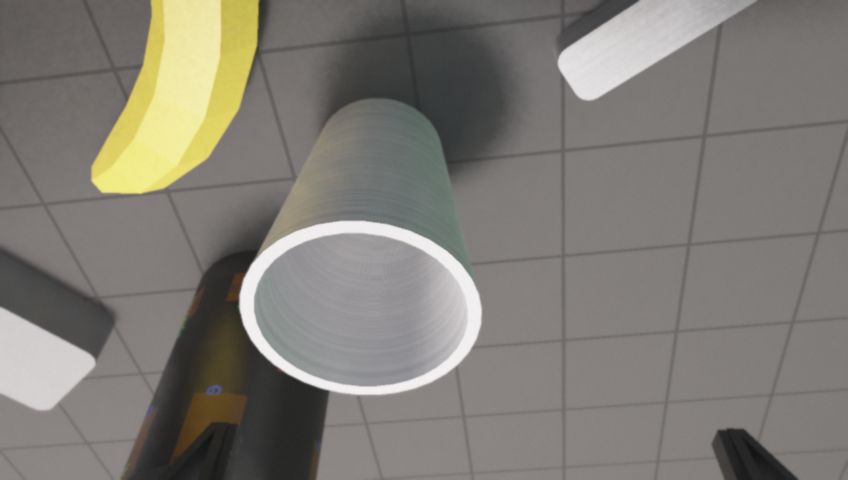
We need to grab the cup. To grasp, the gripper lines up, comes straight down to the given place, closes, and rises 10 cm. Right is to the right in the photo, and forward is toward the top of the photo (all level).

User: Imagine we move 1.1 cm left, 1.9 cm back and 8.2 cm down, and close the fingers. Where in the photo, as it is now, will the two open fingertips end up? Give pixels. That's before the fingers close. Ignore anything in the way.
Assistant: (274, 244) and (576, 247)

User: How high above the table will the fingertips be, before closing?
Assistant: 5.8 cm

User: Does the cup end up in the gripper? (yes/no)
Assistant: no

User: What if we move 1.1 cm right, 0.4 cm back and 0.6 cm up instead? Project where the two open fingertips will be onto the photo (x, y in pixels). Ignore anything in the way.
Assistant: (291, 469) and (772, 475)

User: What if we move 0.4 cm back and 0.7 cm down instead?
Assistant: (251, 414) and (699, 420)
